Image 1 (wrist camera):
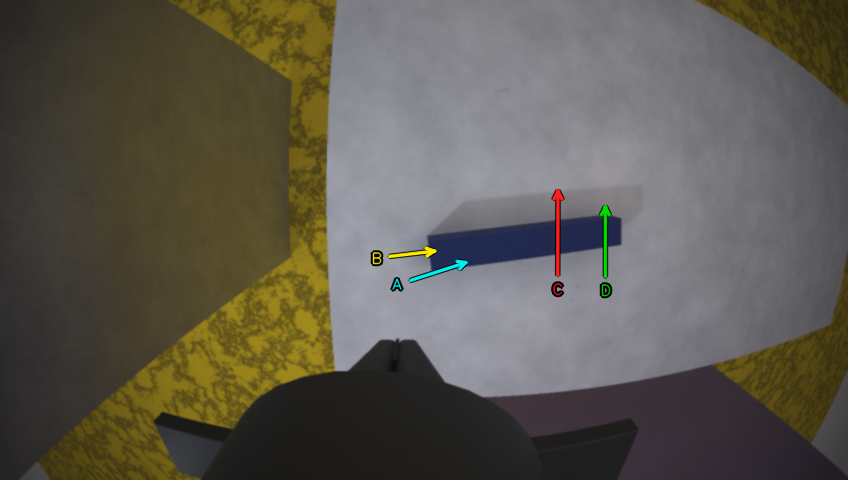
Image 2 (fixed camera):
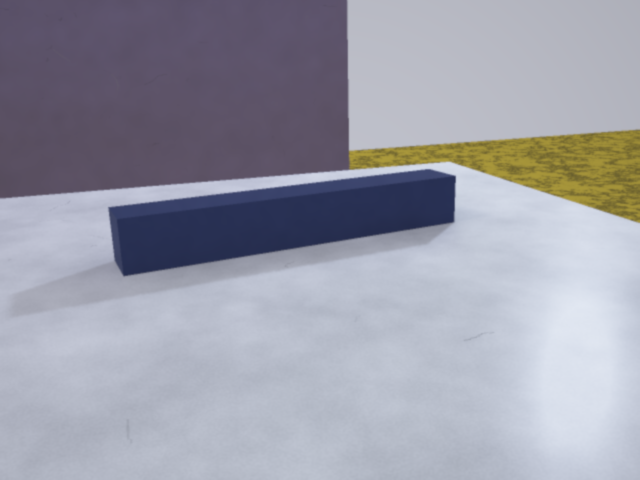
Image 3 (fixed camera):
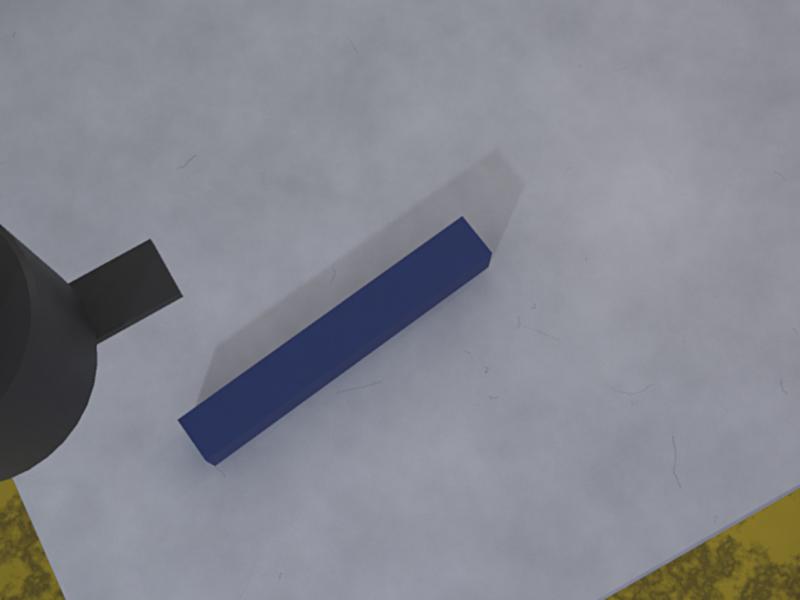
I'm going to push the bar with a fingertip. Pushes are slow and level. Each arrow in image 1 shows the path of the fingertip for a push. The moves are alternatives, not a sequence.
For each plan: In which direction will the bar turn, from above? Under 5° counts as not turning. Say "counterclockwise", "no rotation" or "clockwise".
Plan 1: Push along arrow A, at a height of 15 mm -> no rotation
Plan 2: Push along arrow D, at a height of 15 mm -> counterclockwise
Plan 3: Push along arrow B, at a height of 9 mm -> no rotation
